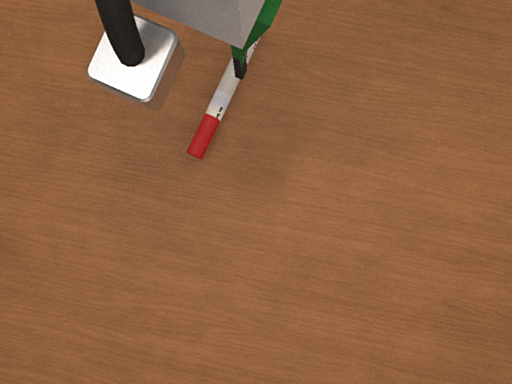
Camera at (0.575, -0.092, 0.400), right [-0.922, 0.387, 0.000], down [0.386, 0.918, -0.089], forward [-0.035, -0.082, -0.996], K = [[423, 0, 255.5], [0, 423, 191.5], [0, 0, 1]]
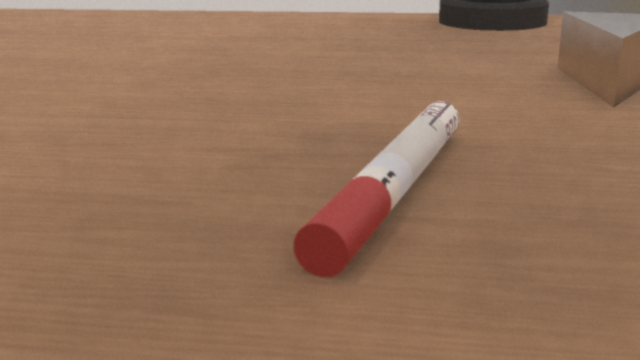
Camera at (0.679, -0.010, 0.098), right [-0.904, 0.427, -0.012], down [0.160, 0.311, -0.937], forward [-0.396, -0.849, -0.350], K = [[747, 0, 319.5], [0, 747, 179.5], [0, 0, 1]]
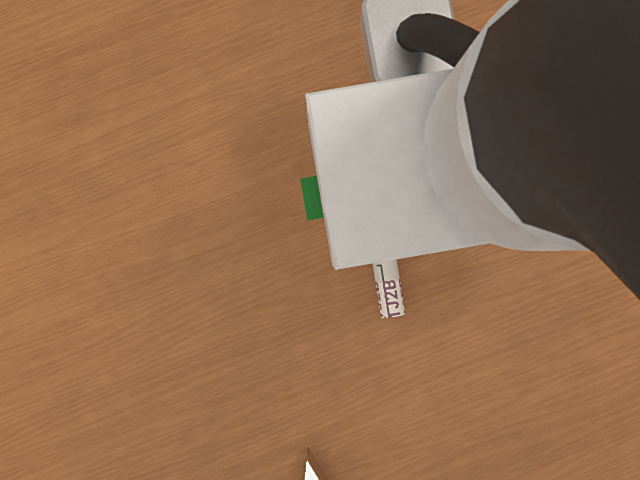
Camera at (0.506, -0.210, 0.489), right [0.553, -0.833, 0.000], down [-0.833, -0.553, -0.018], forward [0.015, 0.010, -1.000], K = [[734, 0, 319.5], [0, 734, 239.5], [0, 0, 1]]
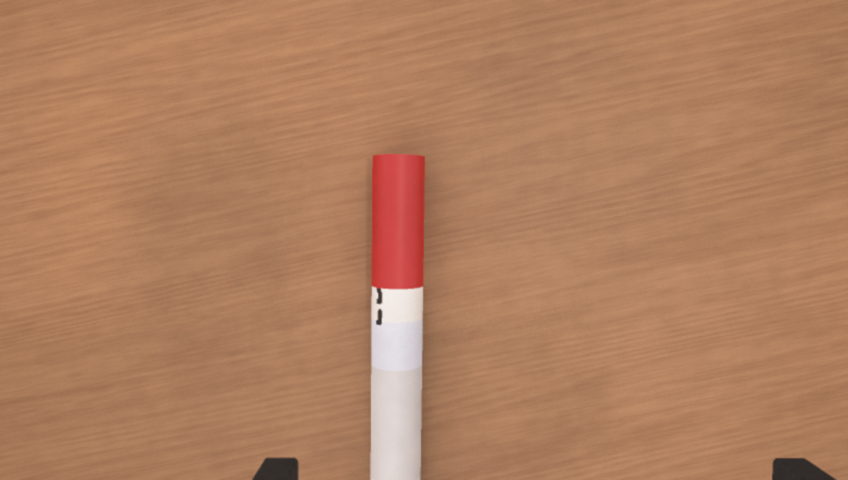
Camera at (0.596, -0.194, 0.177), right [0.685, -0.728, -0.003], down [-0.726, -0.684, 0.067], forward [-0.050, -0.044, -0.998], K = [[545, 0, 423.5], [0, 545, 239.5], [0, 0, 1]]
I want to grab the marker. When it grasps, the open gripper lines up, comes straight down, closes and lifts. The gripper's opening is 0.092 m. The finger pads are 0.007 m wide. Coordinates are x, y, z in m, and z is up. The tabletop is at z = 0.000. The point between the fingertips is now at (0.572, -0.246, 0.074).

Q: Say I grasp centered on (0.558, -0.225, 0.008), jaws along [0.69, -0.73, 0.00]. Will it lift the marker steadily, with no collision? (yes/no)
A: yes
